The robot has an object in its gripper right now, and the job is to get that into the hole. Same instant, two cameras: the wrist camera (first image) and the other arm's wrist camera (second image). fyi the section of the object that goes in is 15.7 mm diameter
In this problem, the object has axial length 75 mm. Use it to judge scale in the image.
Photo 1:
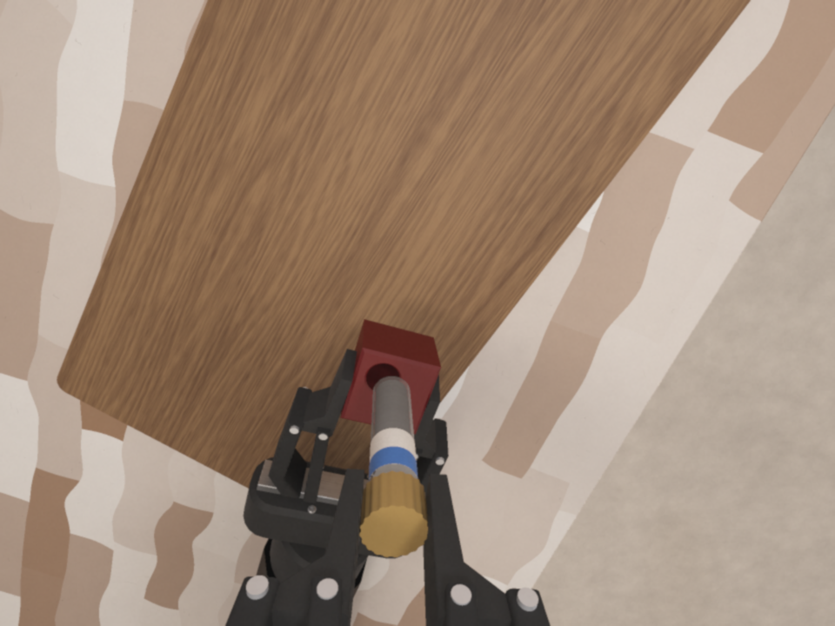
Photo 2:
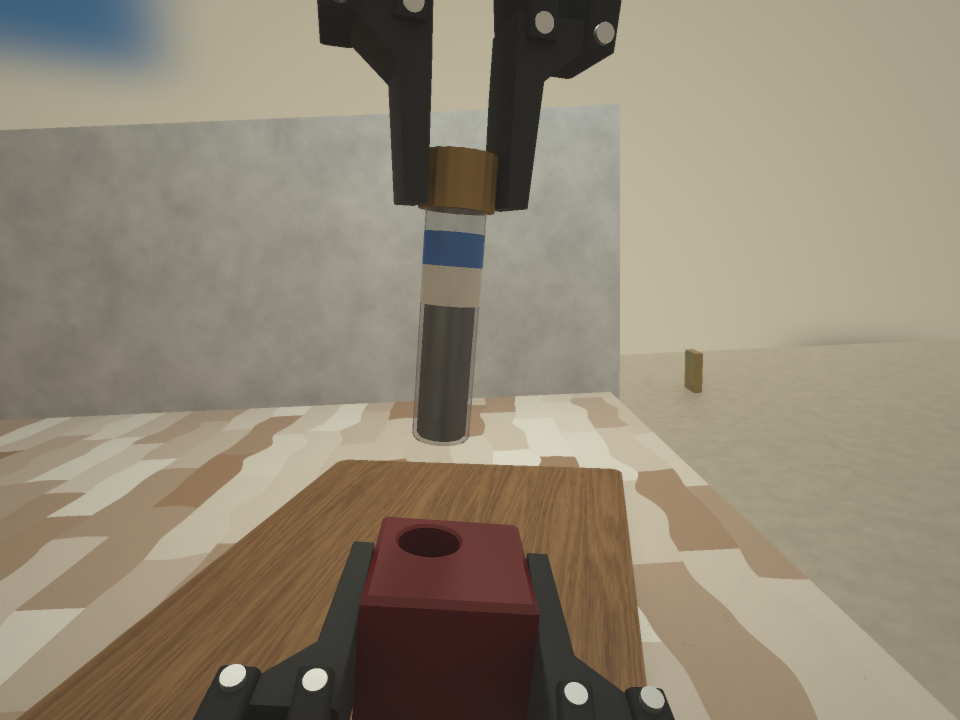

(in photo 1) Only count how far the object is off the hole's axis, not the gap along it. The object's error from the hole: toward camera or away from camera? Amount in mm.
Toward camera, 8.9 mm.
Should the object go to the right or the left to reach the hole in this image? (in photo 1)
The left
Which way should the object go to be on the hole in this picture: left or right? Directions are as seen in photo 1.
left
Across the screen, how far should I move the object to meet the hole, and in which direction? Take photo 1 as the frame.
3.7 mm to the left
